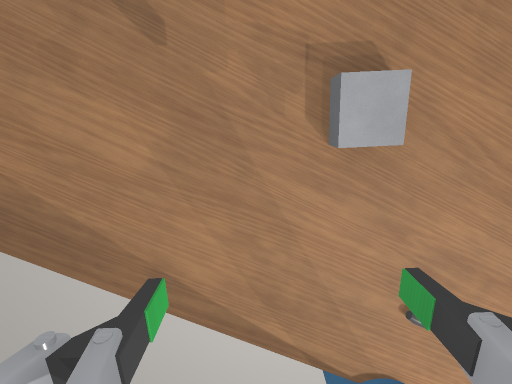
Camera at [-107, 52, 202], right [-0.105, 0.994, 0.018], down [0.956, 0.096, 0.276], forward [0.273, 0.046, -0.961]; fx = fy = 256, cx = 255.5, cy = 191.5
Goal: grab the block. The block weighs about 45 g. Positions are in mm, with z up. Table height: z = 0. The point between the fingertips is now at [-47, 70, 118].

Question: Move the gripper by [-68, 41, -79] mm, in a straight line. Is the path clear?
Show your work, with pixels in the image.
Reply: Path of the gripper's tip: [283, 287] to [349, 114]
Height above the table: 118 mm to 39 mm
Nothing is in the way.
Answer: Yes.

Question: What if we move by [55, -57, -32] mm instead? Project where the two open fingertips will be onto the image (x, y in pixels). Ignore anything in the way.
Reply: [79, 330] and [241, 323]

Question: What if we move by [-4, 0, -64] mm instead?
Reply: [199, 218] and [343, 212]

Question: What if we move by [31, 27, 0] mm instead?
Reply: [230, 359] and [442, 350]
